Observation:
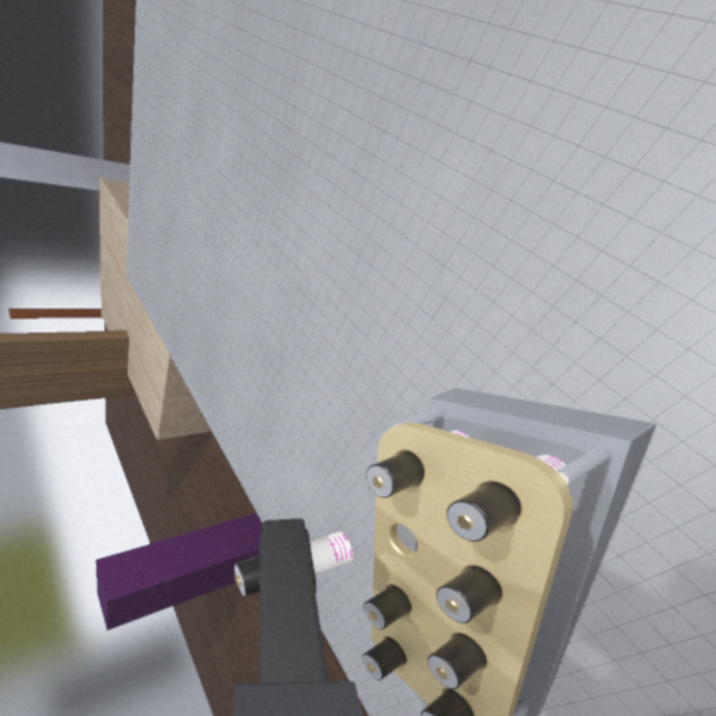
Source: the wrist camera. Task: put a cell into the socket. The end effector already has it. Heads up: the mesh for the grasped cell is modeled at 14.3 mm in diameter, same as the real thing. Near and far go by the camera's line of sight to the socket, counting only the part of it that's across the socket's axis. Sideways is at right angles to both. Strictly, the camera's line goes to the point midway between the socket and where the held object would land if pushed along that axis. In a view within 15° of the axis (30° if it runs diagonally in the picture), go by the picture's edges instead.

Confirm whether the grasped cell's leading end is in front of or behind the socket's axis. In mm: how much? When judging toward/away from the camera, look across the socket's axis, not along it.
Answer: 7.7 mm behind
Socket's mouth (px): x=402, y=539
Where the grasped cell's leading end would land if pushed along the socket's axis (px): x=382, y=527
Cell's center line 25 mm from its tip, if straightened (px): x=300, y=570

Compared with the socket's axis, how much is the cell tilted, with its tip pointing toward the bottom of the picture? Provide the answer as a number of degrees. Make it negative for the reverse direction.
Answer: +9

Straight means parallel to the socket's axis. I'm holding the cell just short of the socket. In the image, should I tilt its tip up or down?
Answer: Up
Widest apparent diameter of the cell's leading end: 33 px
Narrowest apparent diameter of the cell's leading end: 13 px

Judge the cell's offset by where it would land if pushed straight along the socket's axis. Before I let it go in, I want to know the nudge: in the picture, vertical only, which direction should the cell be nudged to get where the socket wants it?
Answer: Down

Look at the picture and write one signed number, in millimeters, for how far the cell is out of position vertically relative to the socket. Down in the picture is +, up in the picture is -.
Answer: -9.2 mm
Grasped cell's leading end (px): x=344, y=547

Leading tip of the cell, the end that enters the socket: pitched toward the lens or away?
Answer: Toward the lens
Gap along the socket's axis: 23.9 mm
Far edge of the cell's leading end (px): x=339, y=550
